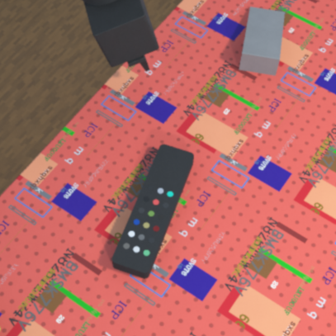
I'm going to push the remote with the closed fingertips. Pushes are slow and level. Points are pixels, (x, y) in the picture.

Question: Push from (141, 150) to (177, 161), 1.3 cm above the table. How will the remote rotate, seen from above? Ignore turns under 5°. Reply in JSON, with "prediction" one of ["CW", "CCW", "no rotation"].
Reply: {"prediction": "CW"}
